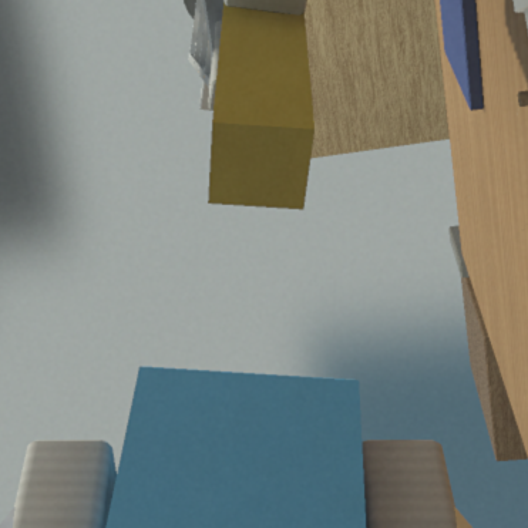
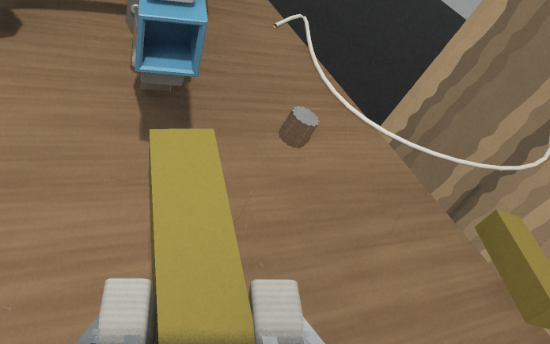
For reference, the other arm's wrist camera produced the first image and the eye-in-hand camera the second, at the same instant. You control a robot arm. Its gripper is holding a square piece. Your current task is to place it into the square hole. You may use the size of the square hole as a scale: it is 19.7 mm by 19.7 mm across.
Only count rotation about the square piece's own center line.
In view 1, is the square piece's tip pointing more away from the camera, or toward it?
toward
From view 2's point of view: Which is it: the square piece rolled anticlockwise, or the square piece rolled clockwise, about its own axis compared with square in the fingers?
clockwise
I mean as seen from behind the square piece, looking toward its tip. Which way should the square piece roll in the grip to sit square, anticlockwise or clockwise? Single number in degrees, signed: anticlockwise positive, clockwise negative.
5
